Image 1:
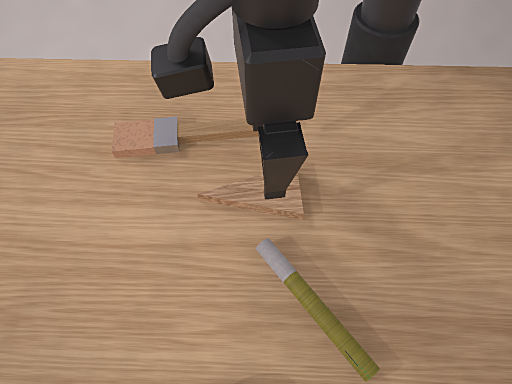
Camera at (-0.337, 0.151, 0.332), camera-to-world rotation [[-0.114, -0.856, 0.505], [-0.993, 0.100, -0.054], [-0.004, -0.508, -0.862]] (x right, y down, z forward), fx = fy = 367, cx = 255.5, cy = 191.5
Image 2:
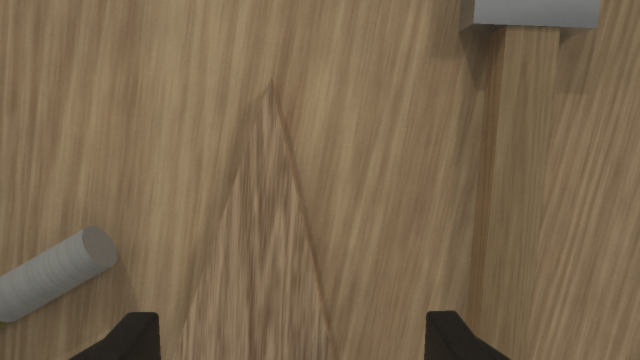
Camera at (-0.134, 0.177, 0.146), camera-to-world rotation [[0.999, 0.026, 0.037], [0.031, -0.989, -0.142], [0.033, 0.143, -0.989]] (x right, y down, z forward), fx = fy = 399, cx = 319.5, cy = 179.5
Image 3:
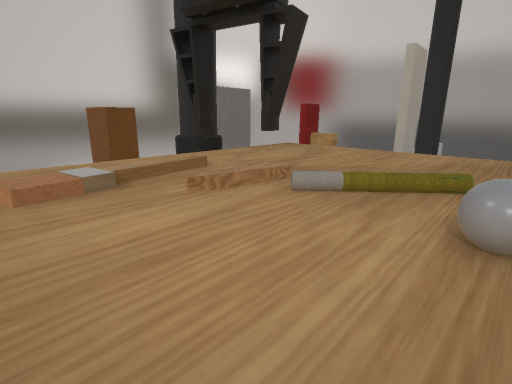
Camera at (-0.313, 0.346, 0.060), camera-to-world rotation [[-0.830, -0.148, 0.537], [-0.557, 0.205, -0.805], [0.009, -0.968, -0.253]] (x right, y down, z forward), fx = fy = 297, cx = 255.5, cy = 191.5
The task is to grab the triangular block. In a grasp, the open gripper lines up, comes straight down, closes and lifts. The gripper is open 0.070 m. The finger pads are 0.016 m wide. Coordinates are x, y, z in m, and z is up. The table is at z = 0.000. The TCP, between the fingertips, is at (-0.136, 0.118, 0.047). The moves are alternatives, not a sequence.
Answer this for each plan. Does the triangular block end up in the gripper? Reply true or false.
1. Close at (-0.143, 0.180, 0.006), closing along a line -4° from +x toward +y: true
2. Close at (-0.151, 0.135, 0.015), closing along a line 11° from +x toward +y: false
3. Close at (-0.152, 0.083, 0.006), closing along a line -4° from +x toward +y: true
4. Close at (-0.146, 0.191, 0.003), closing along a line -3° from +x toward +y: true
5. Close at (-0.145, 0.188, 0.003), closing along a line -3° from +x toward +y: true
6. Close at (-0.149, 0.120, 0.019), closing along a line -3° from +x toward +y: false
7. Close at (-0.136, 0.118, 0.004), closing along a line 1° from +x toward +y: false
